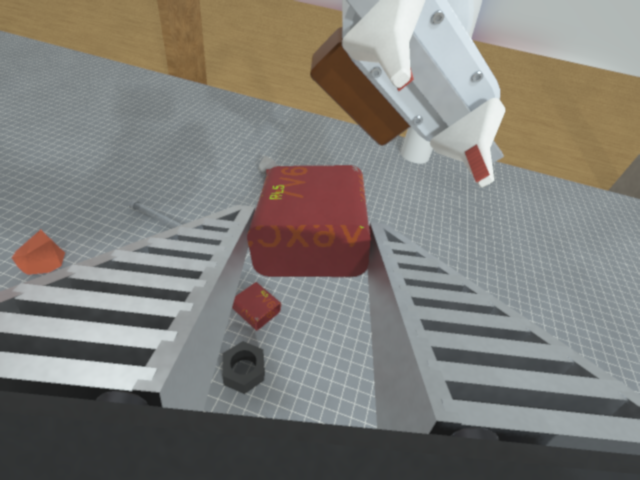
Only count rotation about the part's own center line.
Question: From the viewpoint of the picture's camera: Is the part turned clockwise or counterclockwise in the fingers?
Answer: Counterclockwise

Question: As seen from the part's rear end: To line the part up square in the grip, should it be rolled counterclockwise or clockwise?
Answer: Clockwise

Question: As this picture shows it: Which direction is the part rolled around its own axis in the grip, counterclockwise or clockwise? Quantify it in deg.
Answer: Counterclockwise, 9°

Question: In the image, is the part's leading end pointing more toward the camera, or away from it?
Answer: Away
